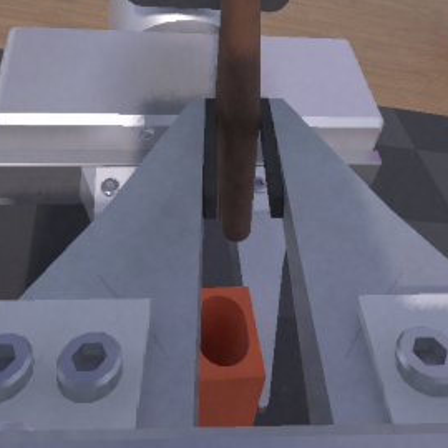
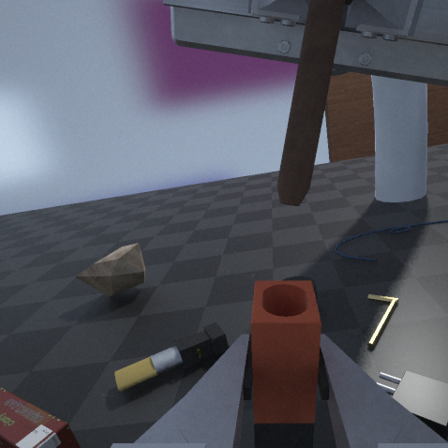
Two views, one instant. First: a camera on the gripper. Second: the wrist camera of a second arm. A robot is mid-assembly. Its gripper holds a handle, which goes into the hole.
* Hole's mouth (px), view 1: (222, 329)
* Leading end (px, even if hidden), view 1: (233, 223)
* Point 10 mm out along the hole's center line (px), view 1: (227, 302)
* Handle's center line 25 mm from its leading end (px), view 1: (235, 173)
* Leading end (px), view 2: (289, 204)
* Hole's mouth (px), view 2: (284, 299)
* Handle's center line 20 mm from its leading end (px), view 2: (305, 117)
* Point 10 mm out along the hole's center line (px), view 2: (285, 267)
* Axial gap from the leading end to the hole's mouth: 0.0294 m
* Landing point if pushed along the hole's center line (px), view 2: (287, 311)
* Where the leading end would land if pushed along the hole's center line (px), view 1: (216, 305)

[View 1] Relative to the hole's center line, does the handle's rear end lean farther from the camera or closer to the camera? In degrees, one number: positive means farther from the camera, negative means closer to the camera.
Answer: -19.9

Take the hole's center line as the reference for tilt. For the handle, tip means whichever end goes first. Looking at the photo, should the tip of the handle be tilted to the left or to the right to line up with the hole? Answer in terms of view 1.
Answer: To the left.

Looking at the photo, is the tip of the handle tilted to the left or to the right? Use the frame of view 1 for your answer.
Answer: To the right.

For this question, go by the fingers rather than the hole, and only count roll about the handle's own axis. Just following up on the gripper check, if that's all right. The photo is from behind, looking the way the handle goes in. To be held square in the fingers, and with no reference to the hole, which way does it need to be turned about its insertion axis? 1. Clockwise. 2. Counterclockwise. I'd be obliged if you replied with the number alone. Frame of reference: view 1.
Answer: 1

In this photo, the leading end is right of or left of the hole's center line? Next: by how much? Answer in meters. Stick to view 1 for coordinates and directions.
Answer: 0.0026 m left

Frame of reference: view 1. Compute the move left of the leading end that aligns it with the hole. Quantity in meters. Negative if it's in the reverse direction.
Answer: -0.0026

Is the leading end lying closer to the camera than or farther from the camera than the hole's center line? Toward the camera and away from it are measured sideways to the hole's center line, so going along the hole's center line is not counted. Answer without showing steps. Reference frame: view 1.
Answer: Farther

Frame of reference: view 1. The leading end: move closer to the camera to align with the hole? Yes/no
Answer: Yes
